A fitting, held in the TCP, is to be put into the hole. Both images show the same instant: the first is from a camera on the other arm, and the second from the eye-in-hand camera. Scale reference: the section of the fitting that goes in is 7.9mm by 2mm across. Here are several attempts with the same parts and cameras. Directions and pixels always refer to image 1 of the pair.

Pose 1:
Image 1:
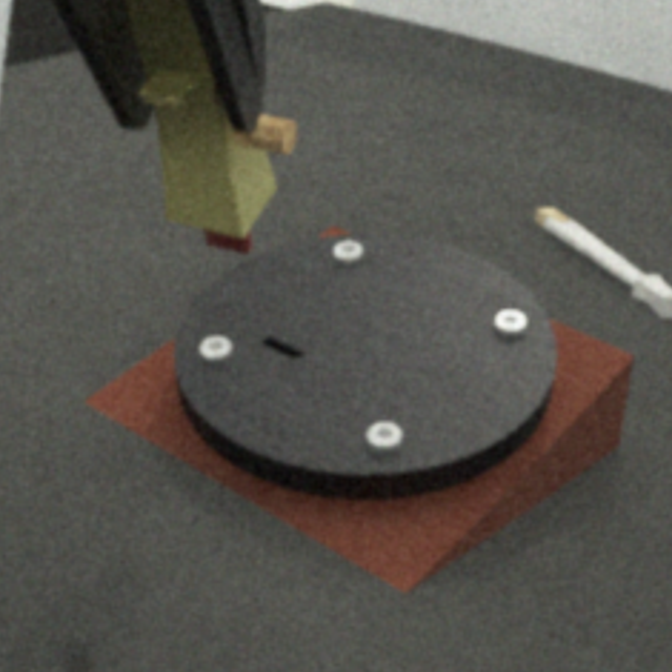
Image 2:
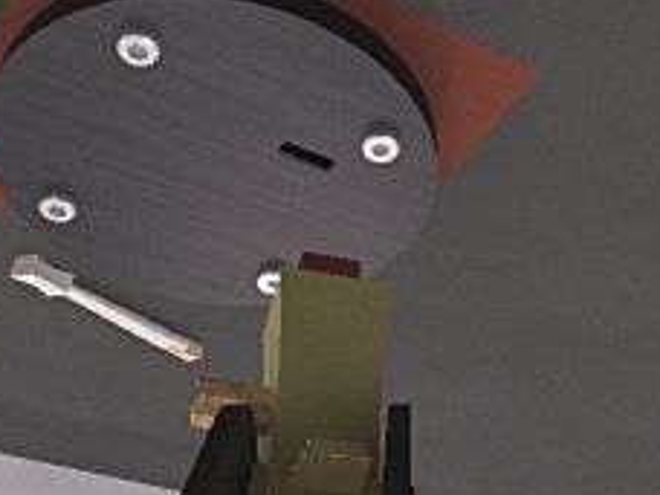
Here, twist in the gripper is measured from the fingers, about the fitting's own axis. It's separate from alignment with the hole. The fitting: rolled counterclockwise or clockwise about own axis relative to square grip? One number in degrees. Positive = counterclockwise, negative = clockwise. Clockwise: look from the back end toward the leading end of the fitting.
-15
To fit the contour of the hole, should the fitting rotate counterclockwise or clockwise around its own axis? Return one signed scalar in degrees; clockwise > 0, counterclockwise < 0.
15
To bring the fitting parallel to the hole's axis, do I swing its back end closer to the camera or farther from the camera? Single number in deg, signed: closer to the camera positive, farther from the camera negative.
-8
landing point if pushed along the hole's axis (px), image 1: (239, 375)

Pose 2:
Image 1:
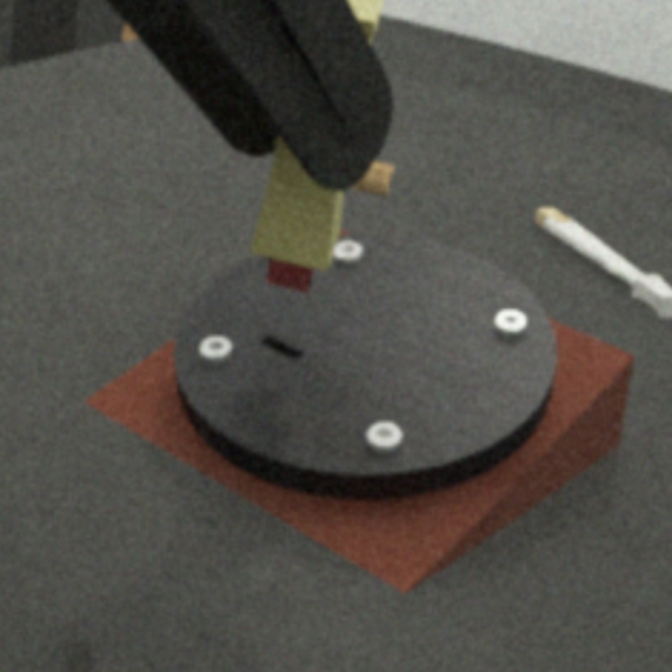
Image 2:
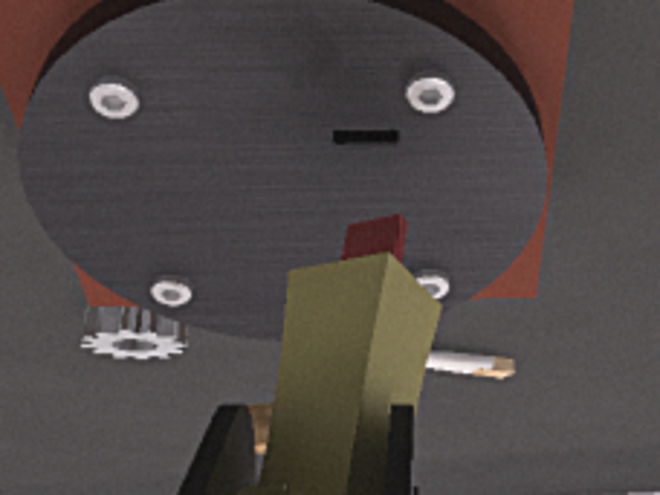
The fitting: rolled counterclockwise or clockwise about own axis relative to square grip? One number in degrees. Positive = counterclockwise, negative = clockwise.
28
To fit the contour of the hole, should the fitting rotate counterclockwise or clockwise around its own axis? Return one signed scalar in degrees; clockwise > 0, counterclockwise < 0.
28
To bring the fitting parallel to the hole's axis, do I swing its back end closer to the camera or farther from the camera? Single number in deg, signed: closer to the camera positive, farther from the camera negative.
0
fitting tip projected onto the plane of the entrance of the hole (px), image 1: (290, 332)

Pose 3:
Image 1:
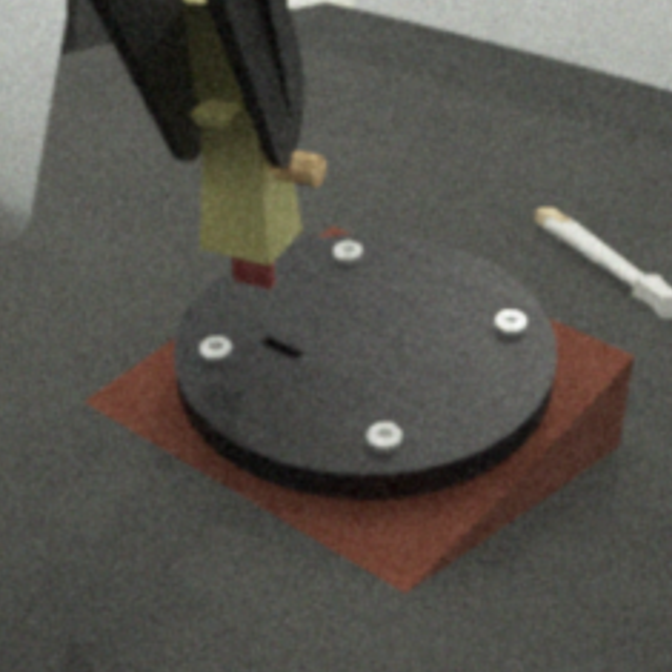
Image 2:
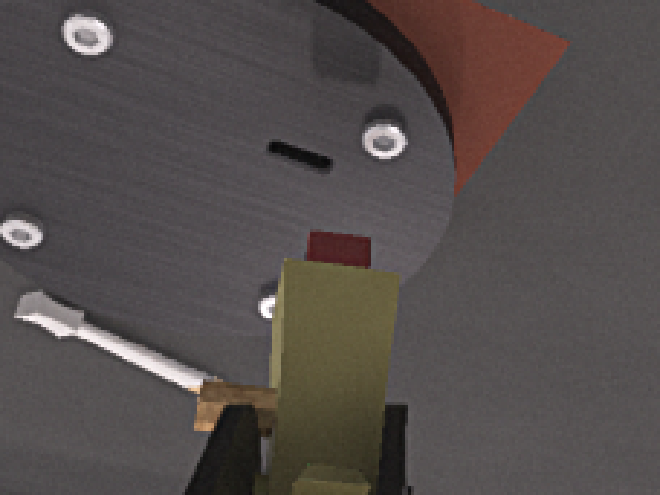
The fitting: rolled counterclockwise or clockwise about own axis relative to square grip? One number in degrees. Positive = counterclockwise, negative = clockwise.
-13
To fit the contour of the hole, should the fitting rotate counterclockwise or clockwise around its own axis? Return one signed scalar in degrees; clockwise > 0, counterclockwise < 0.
14
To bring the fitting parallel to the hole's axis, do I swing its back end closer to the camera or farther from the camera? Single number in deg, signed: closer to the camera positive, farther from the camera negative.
2
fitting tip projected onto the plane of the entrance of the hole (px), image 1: (257, 330)

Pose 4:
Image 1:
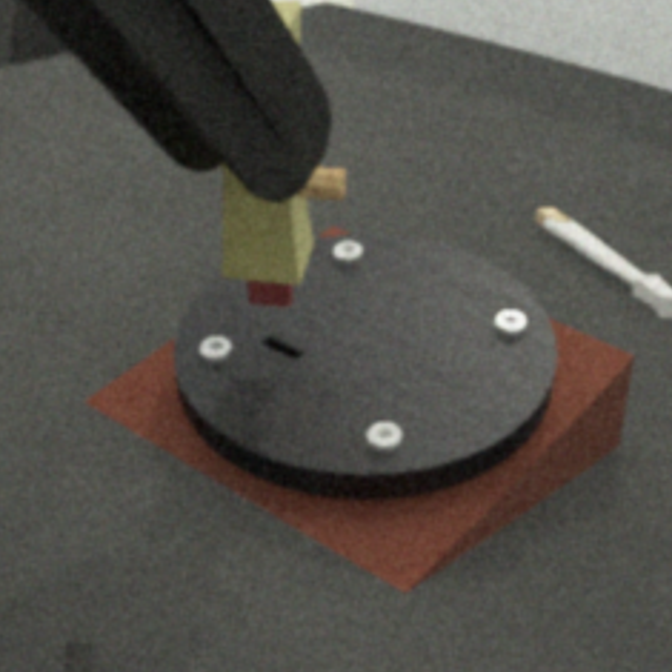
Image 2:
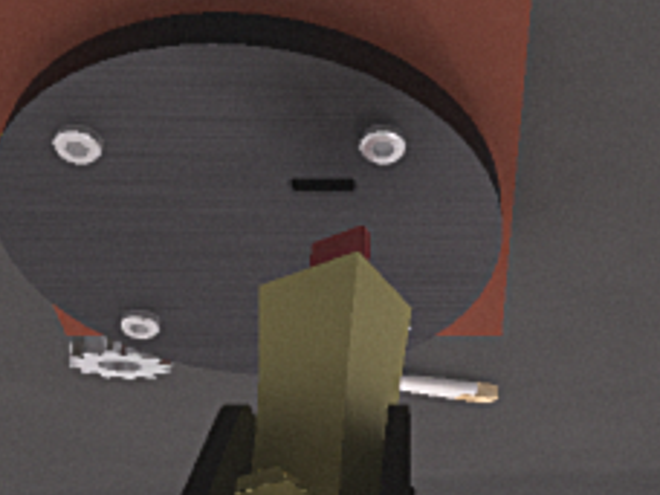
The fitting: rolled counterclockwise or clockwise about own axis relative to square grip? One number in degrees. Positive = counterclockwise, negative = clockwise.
28
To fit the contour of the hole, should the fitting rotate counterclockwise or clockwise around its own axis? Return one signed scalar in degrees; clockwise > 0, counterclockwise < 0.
28
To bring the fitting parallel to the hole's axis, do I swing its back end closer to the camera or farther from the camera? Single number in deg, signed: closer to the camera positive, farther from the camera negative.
0
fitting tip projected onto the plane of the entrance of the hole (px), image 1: (272, 338)

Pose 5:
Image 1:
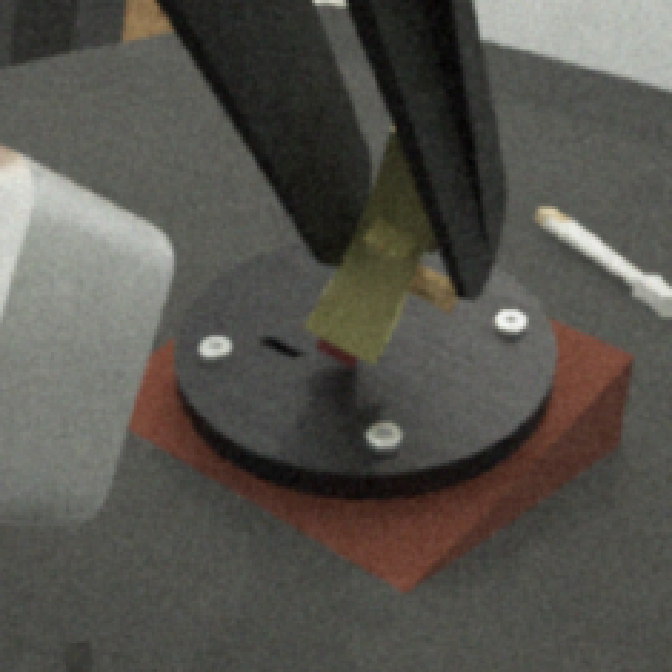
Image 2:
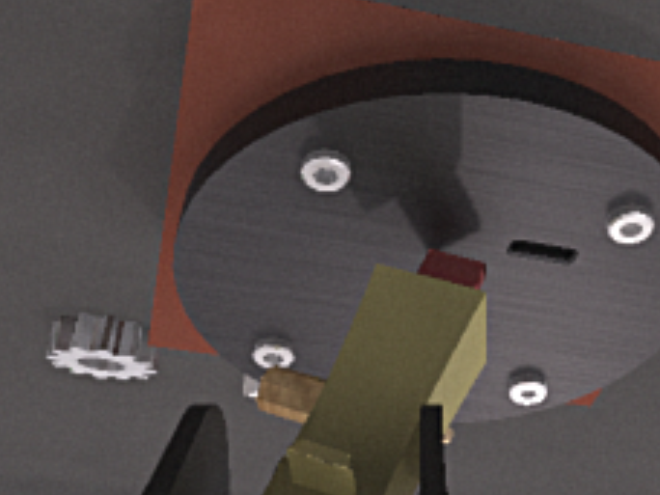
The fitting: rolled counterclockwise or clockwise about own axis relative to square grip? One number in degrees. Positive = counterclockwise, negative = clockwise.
2
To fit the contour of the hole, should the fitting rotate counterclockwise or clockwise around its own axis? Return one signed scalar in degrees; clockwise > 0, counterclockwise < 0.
18
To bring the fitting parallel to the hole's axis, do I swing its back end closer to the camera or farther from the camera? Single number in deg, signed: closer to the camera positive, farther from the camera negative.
-14
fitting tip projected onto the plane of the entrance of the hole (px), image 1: (336, 362)
